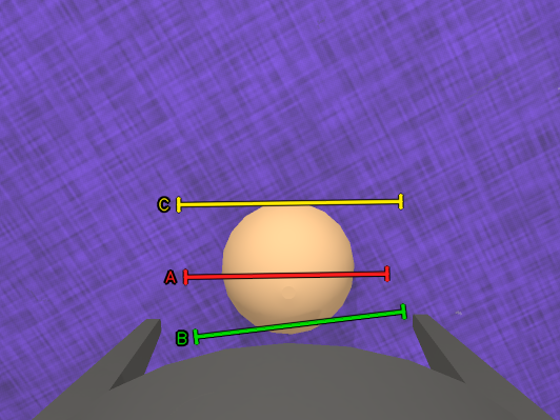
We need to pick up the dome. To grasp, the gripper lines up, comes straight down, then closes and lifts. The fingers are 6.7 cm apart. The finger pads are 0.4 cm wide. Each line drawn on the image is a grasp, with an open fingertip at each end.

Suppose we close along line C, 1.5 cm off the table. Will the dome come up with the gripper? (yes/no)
no
